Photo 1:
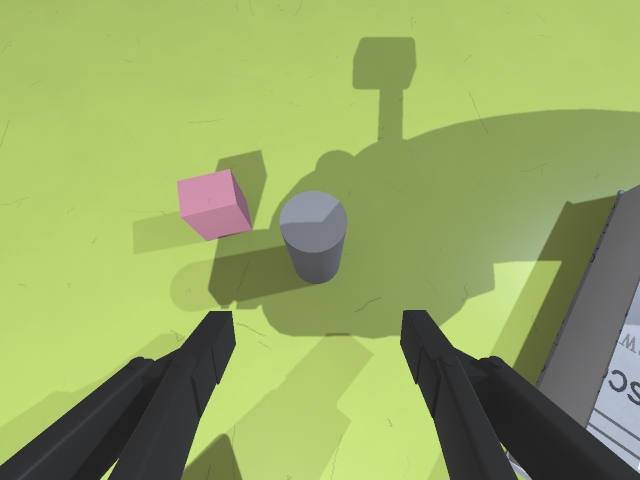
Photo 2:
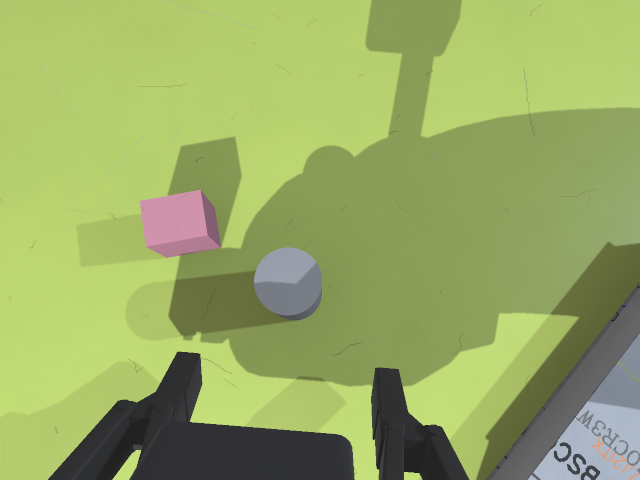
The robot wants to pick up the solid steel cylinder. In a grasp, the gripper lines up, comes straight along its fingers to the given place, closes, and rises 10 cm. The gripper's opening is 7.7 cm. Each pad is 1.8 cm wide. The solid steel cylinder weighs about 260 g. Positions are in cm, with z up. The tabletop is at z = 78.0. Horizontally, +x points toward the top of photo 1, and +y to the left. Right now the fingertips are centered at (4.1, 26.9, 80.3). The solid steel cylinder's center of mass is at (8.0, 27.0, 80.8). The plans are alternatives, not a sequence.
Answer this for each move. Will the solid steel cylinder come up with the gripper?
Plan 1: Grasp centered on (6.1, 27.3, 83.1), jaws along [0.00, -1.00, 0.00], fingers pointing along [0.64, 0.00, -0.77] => No.
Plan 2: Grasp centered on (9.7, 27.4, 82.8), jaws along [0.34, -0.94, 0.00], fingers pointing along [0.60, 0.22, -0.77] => Yes.
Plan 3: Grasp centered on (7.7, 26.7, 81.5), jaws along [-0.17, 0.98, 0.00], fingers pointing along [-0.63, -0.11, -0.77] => Yes.
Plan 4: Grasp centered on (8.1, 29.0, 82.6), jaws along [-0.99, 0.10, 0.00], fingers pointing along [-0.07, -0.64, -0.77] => No.
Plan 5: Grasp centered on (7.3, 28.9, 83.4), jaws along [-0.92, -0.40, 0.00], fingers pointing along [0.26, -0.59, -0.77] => No.
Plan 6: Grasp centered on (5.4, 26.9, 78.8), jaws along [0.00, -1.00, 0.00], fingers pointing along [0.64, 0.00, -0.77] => No.
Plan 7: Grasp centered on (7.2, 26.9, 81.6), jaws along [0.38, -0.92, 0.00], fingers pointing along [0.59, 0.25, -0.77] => Yes.
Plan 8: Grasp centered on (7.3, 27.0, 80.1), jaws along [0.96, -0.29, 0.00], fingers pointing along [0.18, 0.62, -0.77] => Yes.
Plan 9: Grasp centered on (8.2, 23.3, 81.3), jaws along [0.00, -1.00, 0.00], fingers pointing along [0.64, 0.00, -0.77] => No.
